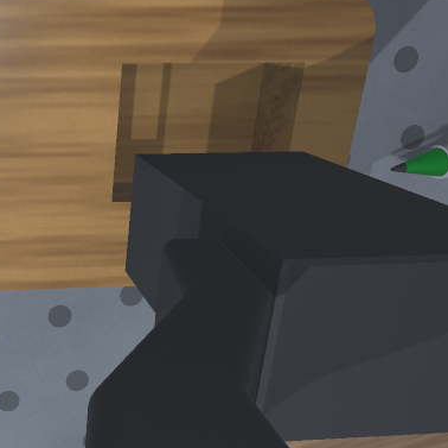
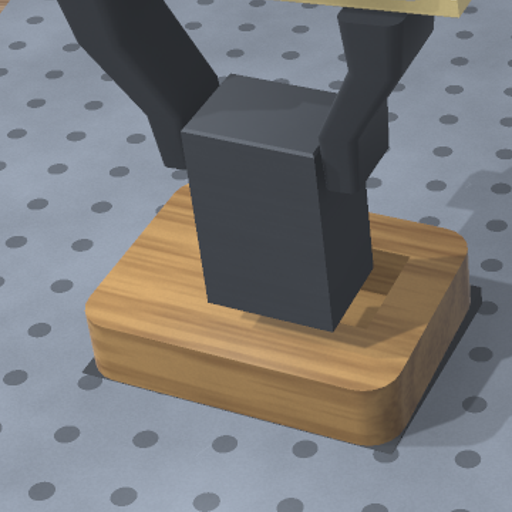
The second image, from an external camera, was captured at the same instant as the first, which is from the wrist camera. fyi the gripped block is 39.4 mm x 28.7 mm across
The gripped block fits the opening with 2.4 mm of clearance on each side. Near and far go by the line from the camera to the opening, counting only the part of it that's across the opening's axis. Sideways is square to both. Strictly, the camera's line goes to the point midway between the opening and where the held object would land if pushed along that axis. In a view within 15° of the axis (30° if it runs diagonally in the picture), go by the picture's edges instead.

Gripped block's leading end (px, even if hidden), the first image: [210, 211]
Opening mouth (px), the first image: [205, 134]
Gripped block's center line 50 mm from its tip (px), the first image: [348, 312]
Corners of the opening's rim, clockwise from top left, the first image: [122, 63], [305, 62], [280, 198], [111, 202]
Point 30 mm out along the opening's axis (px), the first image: [271, 163]
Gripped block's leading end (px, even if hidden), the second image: [291, 286]
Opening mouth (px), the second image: [321, 276]
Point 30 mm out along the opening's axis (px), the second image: [312, 197]
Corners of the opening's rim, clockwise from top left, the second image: [279, 228], [410, 256], [366, 329], [230, 296]
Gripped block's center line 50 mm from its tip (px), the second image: [274, 147]
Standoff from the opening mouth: 10 mm
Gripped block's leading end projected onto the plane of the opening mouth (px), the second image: [294, 311]
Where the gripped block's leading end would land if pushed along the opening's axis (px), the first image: [193, 199]

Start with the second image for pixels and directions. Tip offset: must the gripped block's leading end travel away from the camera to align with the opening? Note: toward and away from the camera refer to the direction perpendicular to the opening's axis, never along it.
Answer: Yes

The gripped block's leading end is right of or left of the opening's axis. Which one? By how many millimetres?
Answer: Left, 9 mm

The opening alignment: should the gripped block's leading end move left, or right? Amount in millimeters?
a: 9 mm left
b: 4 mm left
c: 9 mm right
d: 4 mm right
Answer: c

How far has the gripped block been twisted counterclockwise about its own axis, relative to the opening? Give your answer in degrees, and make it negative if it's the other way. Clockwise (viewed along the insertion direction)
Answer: 0
